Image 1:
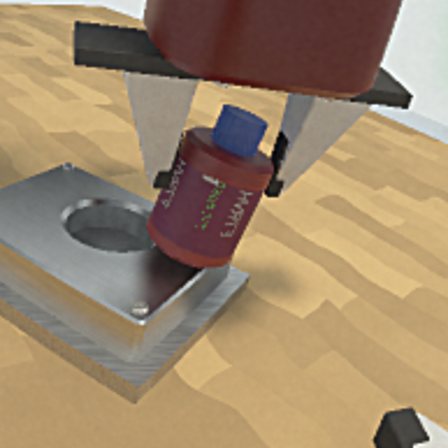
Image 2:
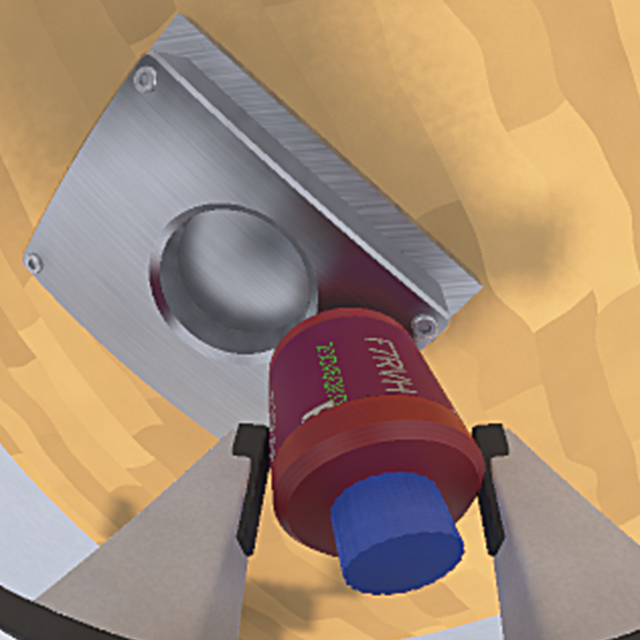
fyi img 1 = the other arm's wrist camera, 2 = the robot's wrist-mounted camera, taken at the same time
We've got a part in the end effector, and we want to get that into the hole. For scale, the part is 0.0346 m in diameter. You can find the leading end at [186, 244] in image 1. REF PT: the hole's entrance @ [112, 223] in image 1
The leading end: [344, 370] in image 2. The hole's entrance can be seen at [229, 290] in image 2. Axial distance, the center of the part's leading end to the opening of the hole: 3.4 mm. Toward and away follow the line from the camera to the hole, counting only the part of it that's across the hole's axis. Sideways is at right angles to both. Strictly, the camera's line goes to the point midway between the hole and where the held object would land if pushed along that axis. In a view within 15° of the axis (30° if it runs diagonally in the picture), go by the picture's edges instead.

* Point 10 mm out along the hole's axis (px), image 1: [115, 201]

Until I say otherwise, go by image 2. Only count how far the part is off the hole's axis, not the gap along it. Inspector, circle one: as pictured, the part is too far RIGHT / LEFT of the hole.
Right
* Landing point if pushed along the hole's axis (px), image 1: [185, 251]
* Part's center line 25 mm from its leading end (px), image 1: [213, 187]

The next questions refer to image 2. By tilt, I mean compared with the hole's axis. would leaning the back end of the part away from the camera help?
yes

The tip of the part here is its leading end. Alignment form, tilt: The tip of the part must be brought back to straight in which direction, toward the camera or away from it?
The tip must be brought back 5° toward the camera.
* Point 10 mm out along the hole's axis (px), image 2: [215, 309]
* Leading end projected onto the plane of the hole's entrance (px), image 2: [344, 362]
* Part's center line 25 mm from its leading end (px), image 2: [364, 440]

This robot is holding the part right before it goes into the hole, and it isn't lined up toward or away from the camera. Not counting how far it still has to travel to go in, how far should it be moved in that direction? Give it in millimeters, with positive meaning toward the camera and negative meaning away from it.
+7.7 mm

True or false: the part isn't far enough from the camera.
False

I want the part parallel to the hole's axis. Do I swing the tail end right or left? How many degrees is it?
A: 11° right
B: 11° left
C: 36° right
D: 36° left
B

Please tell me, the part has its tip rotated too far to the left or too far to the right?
Too far to the left.

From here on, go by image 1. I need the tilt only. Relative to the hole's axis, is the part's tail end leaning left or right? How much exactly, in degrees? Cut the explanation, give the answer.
11° right

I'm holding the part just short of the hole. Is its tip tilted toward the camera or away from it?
Toward the camera.
